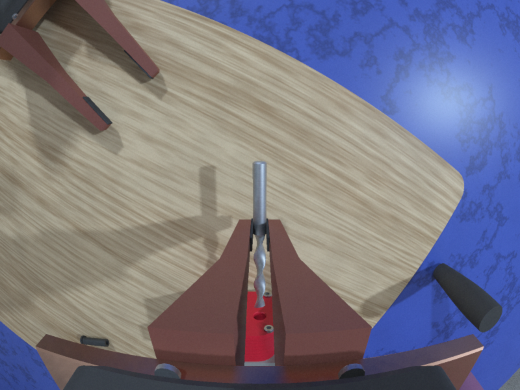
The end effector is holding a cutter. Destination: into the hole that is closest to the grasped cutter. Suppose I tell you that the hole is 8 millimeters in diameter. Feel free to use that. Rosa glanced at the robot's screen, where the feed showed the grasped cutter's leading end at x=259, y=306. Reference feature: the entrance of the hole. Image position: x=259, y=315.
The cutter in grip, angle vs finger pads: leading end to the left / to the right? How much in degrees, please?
0 deg
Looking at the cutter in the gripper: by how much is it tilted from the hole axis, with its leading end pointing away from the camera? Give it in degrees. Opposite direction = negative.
0
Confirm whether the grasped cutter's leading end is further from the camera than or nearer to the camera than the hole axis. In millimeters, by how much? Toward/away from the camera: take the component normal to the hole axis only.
further, 0.1 mm
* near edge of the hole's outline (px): x=259, y=319
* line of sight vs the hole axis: 51 deg
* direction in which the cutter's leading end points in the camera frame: [0.00, 0.97, 0.25]
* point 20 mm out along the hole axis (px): x=259, y=290
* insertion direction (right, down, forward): [0.00, 0.97, 0.24]
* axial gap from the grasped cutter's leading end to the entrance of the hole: 7.9 mm
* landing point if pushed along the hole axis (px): x=259, y=315
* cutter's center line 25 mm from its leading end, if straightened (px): x=259, y=272
